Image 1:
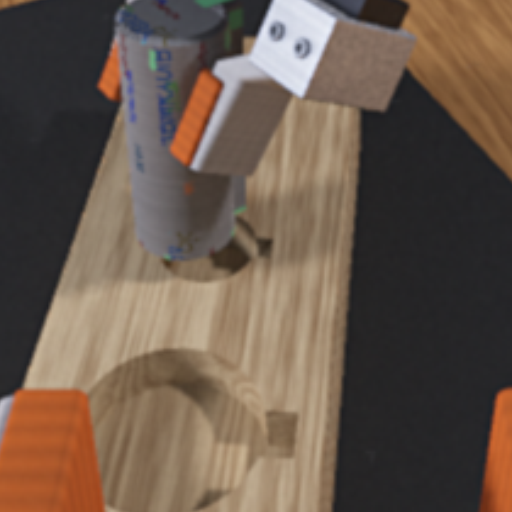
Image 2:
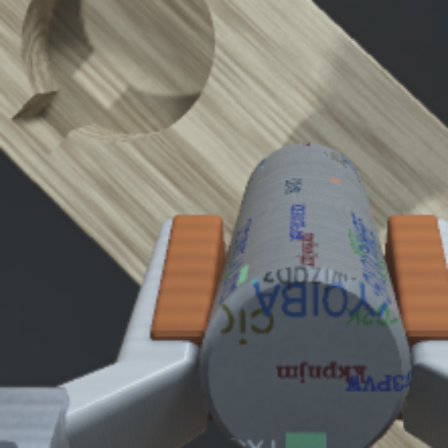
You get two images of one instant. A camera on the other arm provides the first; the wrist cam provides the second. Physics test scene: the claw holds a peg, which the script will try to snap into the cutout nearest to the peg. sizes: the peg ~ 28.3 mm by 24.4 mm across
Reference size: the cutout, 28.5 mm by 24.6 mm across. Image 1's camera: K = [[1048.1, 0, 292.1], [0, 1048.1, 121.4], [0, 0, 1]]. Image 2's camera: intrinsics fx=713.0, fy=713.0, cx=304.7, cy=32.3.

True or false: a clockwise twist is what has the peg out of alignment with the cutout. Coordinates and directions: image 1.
False
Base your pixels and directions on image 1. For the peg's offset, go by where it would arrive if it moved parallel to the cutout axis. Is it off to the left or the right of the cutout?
left
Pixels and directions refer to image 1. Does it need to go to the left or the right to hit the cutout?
right
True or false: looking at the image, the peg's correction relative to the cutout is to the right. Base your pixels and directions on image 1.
True
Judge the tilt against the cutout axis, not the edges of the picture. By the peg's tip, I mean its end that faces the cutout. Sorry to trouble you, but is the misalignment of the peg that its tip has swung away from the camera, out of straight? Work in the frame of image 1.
No
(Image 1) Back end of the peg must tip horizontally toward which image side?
Left
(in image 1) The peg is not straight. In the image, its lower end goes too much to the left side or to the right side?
left
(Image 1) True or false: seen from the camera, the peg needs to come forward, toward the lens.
False
